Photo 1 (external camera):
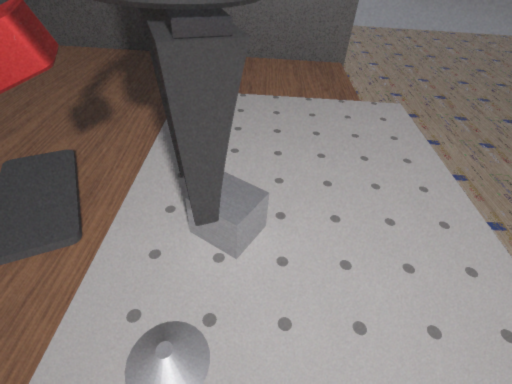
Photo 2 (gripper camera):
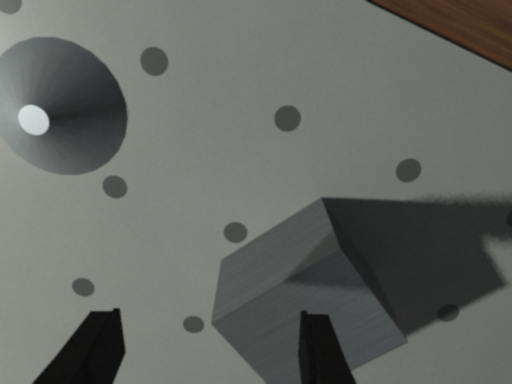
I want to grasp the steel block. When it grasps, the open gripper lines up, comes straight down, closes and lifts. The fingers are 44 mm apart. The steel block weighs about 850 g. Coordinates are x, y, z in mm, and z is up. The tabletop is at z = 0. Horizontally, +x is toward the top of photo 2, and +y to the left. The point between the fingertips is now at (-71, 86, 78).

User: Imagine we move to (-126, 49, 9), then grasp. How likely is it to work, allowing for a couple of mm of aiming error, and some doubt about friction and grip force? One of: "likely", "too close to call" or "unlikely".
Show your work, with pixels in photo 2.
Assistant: Open fingertips: (266, 322) and (362, 323)
Their height above the table: 9 mm
Way in: a finger hits the steel block at (267, 367).
Answer: unlikely

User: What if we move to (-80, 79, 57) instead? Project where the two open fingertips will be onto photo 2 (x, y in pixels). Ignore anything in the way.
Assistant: (171, 306) and (315, 308)

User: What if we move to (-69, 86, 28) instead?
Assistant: (165, 229) and (286, 231)

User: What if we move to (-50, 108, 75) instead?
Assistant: (23, 250) and (209, 252)
